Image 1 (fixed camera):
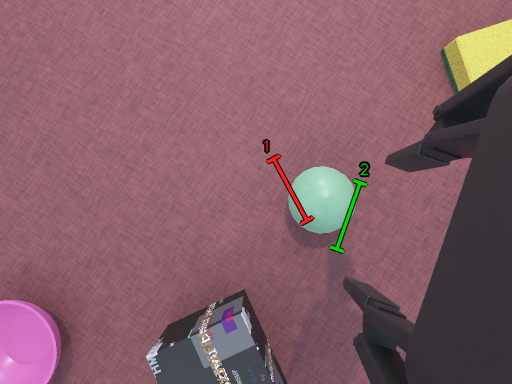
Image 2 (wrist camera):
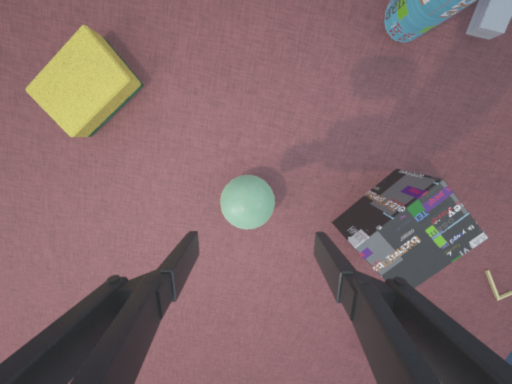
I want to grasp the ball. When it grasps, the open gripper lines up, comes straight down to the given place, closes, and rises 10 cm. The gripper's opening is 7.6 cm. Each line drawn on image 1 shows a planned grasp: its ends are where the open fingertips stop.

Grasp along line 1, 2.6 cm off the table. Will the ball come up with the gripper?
No.
